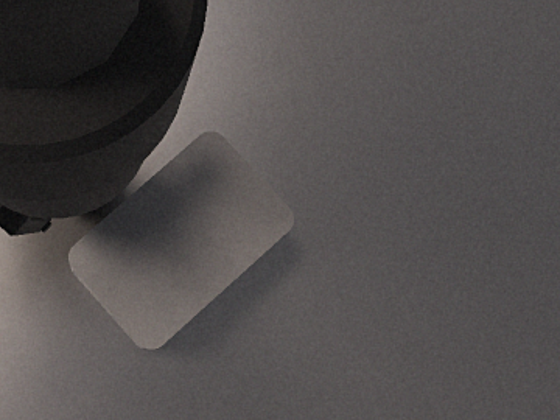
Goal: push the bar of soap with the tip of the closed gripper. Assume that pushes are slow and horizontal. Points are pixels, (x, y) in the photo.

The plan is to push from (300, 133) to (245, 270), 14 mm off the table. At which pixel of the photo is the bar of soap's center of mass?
(179, 241)

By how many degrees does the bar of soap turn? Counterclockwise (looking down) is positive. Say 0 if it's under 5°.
-25
